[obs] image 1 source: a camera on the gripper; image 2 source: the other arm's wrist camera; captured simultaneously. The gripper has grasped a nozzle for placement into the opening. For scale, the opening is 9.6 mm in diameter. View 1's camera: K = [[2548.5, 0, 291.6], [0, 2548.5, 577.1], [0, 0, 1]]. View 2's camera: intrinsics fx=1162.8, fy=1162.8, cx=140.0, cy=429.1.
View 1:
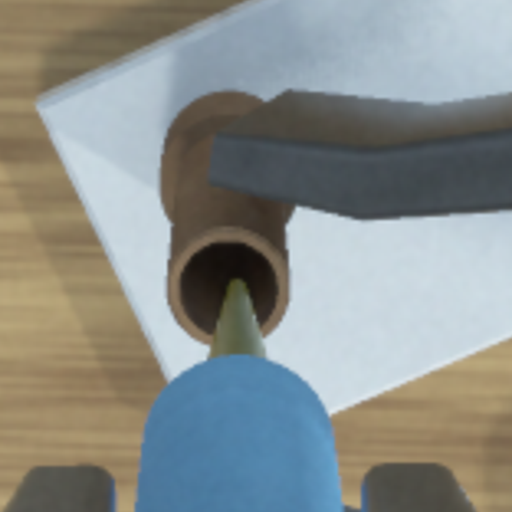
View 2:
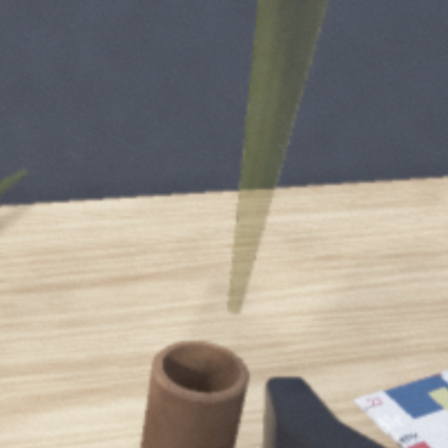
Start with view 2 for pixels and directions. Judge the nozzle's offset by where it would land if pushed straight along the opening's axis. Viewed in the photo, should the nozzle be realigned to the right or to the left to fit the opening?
Left
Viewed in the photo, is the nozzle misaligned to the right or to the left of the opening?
Right
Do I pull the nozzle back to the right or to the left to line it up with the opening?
left
